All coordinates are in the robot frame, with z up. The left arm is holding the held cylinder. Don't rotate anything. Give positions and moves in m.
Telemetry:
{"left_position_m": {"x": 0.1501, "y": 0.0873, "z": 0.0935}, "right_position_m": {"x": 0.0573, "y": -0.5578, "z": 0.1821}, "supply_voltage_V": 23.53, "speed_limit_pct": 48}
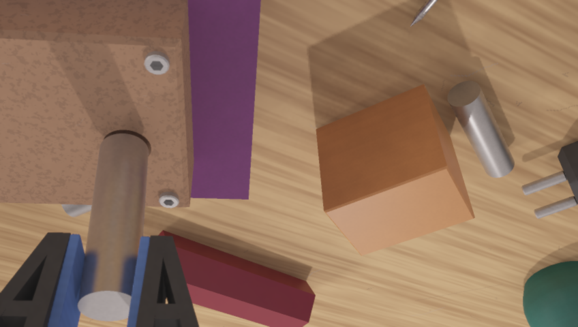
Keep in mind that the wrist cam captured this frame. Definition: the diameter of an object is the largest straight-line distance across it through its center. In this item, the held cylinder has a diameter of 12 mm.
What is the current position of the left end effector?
{"x": 0.1501, "y": 0.0873, "z": 0.0935}
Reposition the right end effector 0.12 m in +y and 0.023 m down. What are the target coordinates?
{"x": 0.0573, "y": -0.4378, "z": 0.1591}
